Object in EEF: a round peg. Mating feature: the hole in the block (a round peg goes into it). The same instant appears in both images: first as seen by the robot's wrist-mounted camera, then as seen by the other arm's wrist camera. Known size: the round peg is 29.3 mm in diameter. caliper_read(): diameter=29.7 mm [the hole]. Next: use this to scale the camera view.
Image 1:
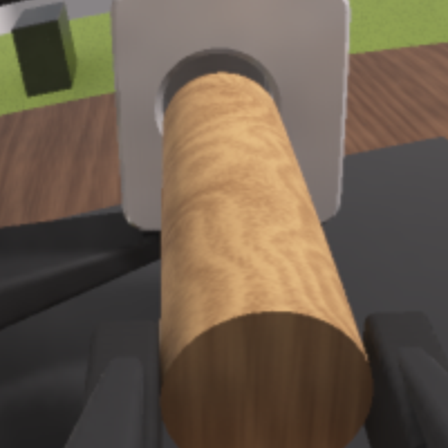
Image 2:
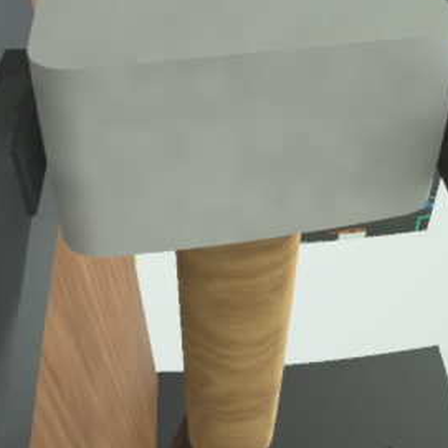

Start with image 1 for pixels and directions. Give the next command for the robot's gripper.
It's lined up and straight, so slide it straight in.
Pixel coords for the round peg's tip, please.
(221, 129)
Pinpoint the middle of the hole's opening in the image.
(218, 109)
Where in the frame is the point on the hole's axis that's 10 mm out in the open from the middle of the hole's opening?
(220, 121)
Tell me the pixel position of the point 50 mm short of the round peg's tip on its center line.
(237, 217)
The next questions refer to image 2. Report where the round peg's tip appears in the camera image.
(237, 209)
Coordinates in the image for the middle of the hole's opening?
(238, 152)
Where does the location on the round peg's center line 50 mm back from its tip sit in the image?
(234, 338)
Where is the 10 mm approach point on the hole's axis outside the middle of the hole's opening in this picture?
(237, 188)
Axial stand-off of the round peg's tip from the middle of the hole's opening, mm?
16.1 mm
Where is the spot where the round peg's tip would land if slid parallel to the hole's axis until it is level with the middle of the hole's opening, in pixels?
(239, 153)
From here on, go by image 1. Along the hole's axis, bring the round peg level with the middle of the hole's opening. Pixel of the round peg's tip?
(217, 108)
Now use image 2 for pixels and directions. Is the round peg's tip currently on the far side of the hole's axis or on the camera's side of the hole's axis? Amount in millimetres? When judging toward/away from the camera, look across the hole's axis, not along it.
Camera's side, 0.1 mm
